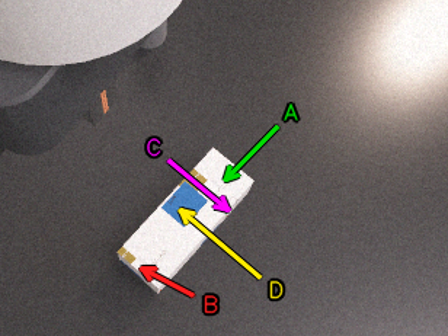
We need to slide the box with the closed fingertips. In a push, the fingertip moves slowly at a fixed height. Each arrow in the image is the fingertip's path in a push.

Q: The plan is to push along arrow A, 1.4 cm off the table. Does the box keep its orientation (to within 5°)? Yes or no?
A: Yes
